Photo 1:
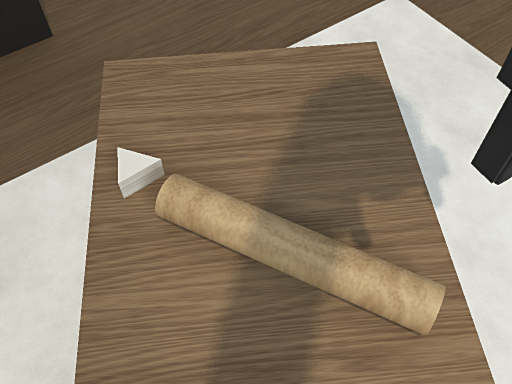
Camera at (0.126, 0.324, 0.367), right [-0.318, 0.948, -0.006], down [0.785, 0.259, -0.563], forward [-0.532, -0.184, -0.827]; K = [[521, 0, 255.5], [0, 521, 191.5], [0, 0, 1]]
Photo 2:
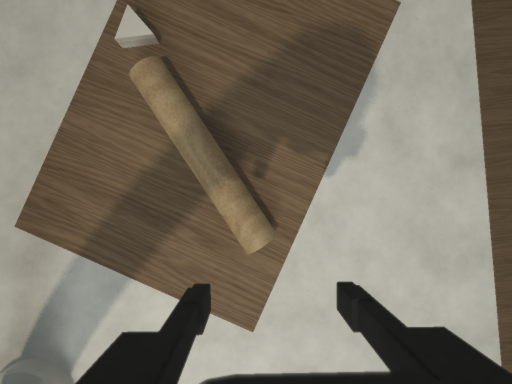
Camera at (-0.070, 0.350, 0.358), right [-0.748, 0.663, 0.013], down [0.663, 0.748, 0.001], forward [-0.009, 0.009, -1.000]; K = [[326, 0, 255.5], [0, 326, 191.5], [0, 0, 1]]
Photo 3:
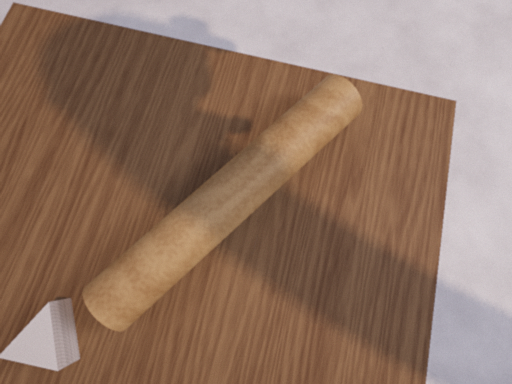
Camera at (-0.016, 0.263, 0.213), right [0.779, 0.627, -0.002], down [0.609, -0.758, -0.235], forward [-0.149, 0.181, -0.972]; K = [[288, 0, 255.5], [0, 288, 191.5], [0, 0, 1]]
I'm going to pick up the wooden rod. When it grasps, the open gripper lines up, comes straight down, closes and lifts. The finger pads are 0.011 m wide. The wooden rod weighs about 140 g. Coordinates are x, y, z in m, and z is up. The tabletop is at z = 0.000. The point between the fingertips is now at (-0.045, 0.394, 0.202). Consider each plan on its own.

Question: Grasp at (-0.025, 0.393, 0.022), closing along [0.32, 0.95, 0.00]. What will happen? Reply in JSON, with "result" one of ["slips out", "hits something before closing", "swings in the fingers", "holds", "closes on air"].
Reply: {"result": "hits something before closing"}

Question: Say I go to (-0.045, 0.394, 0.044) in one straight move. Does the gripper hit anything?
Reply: No.

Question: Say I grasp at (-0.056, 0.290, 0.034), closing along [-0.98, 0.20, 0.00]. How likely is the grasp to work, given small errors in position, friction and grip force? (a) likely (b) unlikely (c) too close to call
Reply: b

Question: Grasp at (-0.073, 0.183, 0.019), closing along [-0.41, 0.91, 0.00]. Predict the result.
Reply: A finger hits the wooden rod on the way in.

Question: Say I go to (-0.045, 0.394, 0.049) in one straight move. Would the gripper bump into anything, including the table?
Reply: No.

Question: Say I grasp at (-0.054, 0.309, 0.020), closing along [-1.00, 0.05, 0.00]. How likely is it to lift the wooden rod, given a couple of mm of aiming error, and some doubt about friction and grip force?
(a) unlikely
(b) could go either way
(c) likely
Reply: c

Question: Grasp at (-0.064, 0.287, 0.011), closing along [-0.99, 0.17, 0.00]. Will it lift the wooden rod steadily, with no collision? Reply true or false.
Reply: true

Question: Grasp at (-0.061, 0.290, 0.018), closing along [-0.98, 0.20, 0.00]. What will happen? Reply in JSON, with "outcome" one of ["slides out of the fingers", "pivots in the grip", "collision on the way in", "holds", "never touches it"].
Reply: {"outcome": "holds"}

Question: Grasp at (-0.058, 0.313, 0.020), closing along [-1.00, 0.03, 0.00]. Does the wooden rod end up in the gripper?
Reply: Yes.

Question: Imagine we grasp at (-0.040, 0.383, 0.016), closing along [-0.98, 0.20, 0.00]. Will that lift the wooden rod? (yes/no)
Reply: yes

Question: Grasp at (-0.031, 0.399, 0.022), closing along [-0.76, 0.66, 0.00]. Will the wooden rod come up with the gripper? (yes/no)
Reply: no

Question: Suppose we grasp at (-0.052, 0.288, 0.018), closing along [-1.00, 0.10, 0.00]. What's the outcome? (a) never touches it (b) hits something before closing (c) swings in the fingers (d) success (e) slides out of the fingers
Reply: d
